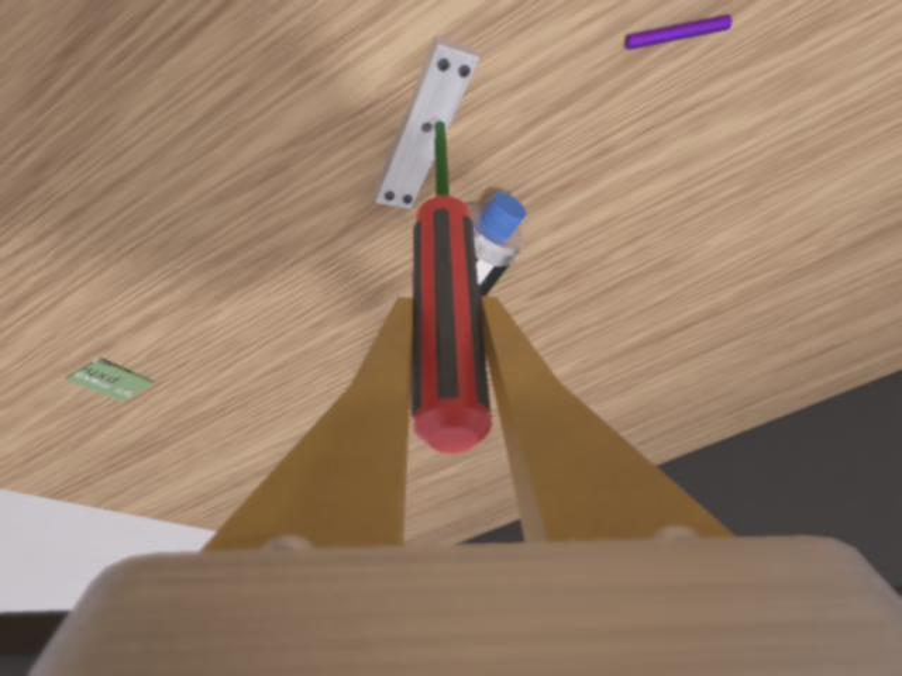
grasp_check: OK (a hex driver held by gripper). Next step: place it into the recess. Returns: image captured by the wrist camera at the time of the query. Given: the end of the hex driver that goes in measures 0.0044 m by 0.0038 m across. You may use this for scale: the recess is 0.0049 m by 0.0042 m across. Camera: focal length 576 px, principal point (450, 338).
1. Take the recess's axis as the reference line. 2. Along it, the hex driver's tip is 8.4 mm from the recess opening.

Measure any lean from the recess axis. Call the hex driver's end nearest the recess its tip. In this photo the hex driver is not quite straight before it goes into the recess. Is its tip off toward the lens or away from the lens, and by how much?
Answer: Away from the lens, 9.4°
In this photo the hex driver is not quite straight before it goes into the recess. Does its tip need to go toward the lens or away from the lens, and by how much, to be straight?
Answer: Toward the lens, 9.4°
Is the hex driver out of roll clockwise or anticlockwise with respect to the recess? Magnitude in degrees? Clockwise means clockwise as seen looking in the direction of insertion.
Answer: Hard to tell from this view: somewhere between 17.0° anticlockwise and 50.0° anticlockwise. A closer look or another angle would help.
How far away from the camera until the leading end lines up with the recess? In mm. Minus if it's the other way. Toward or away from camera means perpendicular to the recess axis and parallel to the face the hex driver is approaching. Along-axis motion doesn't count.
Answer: +5
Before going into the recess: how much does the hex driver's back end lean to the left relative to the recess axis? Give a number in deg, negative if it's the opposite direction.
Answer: +8.9
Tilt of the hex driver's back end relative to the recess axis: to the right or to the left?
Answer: left
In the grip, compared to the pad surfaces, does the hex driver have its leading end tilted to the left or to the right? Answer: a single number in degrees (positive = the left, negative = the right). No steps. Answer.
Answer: 0.0
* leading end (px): (439, 125)
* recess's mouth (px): (426, 127)
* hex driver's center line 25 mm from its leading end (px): (441, 164)
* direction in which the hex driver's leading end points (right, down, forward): [-0.03, -0.75, 0.66]
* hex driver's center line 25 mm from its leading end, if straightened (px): (456, 170)
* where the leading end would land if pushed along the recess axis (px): (434, 111)
